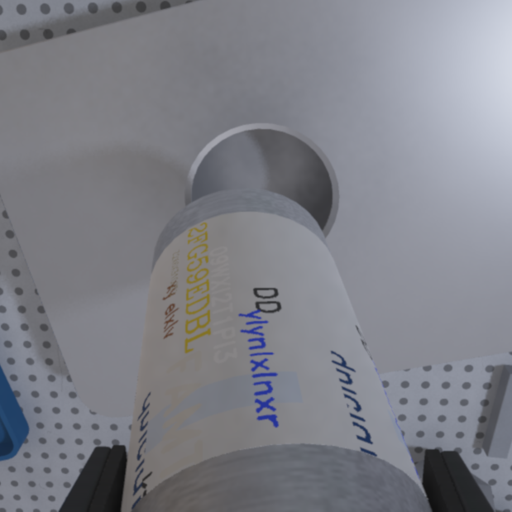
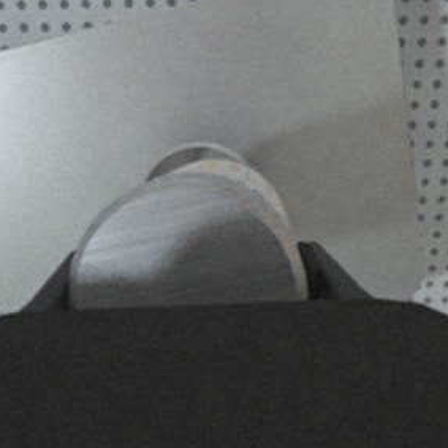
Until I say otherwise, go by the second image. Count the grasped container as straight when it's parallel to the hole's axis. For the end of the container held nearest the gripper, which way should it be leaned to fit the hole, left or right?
right
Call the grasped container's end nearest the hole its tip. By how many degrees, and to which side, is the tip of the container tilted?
6° to the right
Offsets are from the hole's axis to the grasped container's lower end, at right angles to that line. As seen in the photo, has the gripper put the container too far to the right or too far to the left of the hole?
It has put it too far to the right.
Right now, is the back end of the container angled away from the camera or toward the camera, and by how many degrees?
Toward the camera, 11 degrees
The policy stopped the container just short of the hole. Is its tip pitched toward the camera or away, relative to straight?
Its tip is pitched away from the camera.
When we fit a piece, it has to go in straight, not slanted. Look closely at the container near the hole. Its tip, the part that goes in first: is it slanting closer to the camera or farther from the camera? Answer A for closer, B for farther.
B
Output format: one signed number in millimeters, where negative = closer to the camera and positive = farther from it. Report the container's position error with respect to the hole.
-4.0
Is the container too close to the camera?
Yes.
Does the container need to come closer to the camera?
No.
